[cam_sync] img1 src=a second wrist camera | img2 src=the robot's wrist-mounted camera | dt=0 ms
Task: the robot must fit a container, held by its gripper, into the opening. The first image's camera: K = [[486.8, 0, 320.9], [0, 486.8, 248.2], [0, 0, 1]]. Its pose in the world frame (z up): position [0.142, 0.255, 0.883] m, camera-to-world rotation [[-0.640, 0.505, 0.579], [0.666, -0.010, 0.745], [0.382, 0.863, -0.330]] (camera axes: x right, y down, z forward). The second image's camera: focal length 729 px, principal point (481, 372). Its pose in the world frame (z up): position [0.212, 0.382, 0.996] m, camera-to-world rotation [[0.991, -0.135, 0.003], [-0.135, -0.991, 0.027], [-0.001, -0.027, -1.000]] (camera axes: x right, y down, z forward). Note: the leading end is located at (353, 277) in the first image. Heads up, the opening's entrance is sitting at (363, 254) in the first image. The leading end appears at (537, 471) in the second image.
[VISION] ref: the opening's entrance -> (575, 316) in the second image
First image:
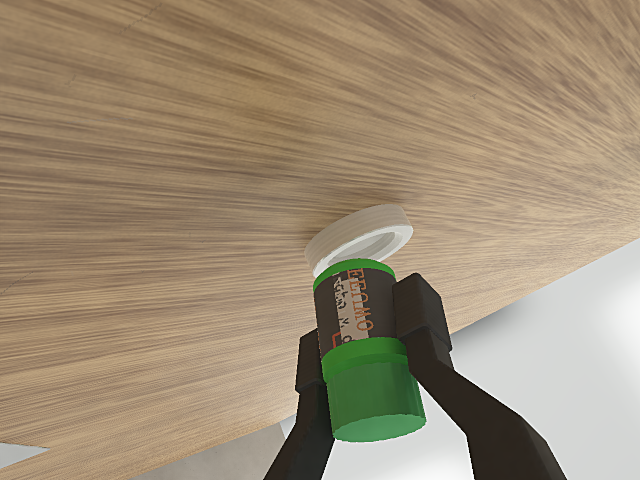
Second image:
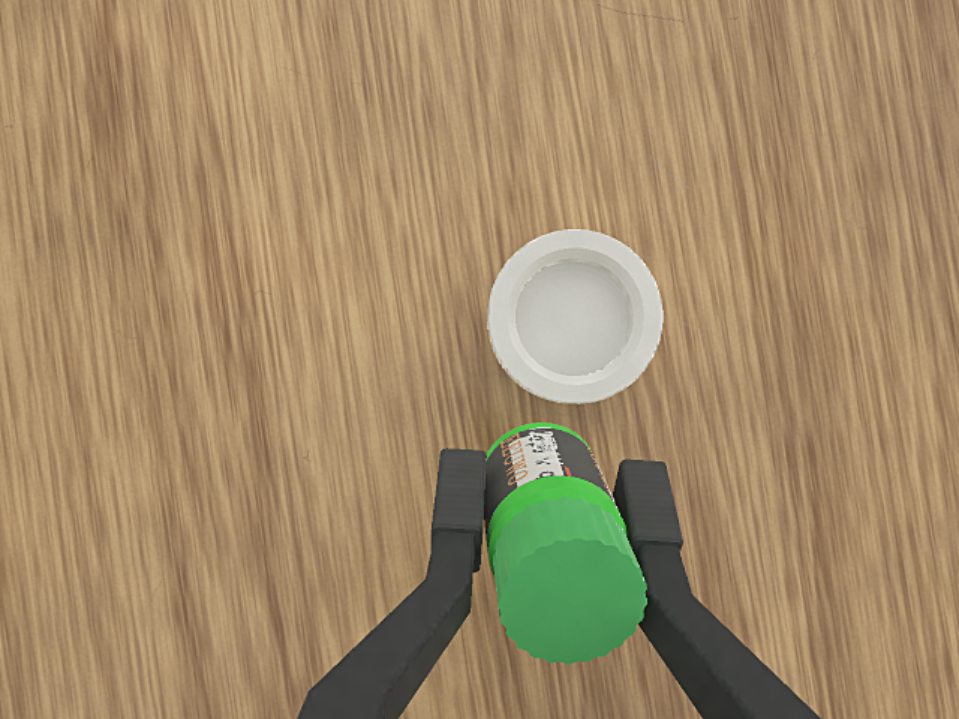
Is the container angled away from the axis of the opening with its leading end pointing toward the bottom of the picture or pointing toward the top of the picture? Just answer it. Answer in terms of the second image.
Up

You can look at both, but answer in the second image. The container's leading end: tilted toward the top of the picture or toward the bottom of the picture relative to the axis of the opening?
Up

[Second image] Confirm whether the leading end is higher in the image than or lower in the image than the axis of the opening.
Lower

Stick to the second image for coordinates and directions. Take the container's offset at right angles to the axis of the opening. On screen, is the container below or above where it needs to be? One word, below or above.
below
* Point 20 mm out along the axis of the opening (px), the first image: (387, 304)
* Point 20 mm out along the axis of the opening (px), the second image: (588, 305)
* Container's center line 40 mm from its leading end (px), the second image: (570, 593)
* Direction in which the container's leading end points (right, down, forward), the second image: [-0.05, -0.33, 0.94]
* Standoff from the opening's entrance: 15 mm
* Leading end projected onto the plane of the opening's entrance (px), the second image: (532, 464)
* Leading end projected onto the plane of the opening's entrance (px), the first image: (332, 232)
